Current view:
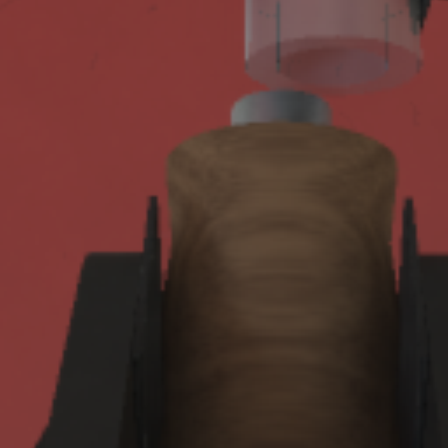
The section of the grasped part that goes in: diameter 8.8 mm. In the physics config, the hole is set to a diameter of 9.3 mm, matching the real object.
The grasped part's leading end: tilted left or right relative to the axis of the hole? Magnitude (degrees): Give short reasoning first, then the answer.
Leading end at (282, 109)
20 mm back along its center line: (280, 335)
If it were straight, that would be at (280, 341)
The difference has a component of 0.1 px left
At about 12.3 px/mm, that's 0.1 / 12.3 = 0.0 mm
Its back end leans asin(0.0 / 20) = 0° that way
Answer: 0°
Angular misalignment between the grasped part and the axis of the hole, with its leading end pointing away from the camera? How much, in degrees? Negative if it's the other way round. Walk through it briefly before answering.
If it were straight, the grasped part would be seen about 72° from end-on
It's seen about 66° from end-on
Its back end leans 72 - 66 = 6° towards the camera, so its leading end points away from the camera
Answer: 6
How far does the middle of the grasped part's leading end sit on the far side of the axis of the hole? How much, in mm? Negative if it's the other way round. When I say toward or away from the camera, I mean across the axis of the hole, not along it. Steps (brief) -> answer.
Leading end at (282, 109), hole at (332, 67)
Gap along the axis ≈ 1.5 mm
Pushed straight in, it lands at (282, 92)
Its miss has a component of 25.4 px away from the camera
Scale that way ≈ 3.91 px/mm
Offset = 25.4 / 3.91 = 6.5 mm
Answer: 6.5
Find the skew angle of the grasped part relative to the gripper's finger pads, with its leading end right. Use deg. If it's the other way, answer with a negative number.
0
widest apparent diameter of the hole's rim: 112 px
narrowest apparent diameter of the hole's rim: 38 px
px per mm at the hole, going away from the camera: 4.1
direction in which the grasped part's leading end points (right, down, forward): [0.01, -0.90, 0.43]
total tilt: 6°
